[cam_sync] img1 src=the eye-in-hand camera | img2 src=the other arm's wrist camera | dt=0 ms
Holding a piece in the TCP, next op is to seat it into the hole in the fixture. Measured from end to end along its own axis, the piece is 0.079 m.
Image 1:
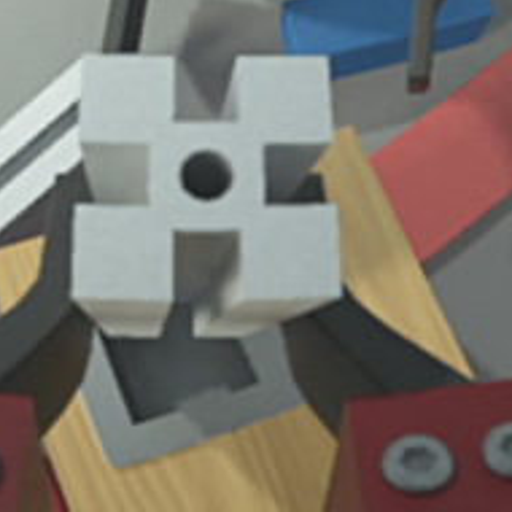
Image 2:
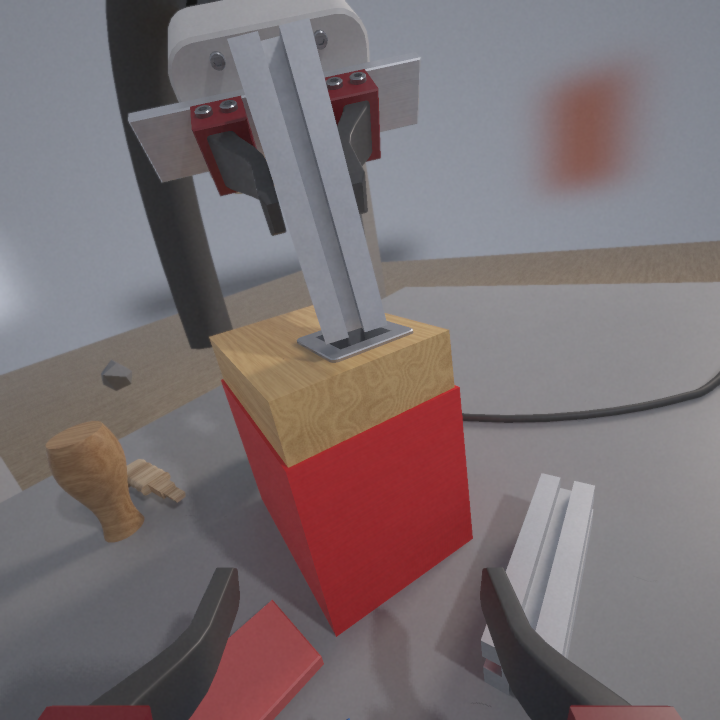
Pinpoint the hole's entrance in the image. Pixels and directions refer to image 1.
[173, 346]
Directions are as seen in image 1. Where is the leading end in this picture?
[176, 274]
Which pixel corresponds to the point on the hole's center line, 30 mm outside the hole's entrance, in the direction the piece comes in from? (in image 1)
[158, 337]
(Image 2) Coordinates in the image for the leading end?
[351, 326]
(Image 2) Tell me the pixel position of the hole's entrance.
[352, 334]
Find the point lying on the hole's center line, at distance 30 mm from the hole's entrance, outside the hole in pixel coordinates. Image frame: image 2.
[336, 250]
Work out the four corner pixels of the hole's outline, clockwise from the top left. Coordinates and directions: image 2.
[315, 337], [361, 321], [391, 330], [340, 349]
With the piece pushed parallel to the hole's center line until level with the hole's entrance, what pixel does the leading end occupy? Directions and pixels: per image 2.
[355, 344]
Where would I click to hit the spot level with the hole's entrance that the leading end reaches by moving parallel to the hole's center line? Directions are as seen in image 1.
[178, 279]
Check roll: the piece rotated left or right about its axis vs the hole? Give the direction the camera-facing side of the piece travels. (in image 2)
left
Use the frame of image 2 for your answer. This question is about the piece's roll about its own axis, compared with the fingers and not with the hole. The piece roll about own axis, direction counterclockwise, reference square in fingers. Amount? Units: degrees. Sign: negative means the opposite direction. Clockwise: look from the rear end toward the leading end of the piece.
0
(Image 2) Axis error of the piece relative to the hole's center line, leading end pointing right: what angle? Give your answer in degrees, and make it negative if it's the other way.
5
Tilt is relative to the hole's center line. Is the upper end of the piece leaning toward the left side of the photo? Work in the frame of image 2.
Yes
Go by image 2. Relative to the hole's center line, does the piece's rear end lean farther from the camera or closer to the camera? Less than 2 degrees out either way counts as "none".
none
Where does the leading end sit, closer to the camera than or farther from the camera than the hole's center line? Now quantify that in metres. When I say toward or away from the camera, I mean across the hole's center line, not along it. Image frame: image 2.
closer, 0.0114 m
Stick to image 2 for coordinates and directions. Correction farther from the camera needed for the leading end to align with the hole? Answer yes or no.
yes
